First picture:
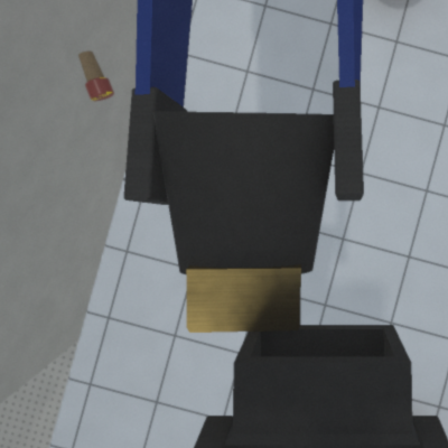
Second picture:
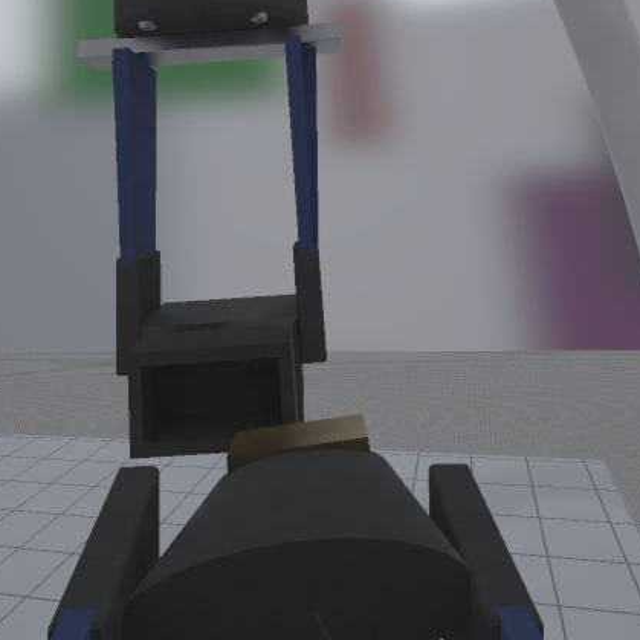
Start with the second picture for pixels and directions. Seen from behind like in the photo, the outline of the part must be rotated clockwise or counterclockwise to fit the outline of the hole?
clockwise
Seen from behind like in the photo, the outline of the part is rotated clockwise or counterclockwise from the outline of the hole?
counterclockwise
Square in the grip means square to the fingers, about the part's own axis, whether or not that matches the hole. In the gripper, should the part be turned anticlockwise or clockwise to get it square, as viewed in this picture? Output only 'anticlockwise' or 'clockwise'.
clockwise
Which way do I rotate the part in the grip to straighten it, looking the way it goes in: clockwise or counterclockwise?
clockwise
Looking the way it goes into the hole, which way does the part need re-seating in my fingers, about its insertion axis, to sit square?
Clockwise
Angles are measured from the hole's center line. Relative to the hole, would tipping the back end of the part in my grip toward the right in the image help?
Yes
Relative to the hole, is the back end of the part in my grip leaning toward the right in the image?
No
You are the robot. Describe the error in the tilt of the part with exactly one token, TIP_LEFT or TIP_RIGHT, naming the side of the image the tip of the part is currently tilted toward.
TIP_RIGHT
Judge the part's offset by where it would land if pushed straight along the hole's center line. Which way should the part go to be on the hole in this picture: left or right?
left
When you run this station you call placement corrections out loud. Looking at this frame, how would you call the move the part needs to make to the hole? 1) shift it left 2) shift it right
1
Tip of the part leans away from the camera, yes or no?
Yes
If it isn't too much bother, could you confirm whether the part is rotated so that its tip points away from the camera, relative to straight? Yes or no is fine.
Yes
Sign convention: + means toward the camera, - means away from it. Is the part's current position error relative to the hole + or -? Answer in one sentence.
The error is -.
